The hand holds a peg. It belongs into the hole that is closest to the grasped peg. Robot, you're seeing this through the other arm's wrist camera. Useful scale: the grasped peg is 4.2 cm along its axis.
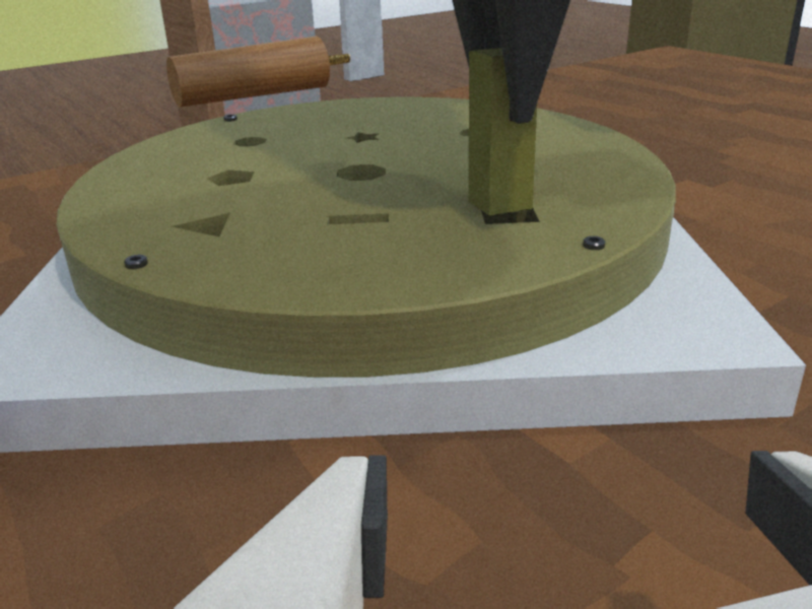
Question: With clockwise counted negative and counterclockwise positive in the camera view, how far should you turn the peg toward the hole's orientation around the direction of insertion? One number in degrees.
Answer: -19°

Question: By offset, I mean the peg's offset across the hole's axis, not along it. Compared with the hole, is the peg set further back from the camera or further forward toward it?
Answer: Further back

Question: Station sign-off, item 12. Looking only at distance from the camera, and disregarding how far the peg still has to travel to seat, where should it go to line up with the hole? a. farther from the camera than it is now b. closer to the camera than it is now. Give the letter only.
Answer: b

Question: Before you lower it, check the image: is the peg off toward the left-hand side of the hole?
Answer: Yes

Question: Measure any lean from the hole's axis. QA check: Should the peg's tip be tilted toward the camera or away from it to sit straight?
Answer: The tip should be tilted 3° away from the camera.

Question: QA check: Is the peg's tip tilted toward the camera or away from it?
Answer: The tip is tilted 3° toward the camera.

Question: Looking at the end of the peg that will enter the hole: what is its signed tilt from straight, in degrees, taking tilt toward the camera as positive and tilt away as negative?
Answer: 3°
